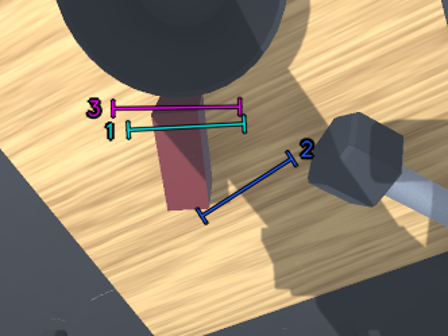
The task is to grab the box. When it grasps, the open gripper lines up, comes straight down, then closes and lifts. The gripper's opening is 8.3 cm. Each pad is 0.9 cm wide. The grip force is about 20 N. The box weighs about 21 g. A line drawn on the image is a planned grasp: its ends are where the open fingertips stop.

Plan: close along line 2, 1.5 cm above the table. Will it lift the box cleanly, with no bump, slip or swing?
No
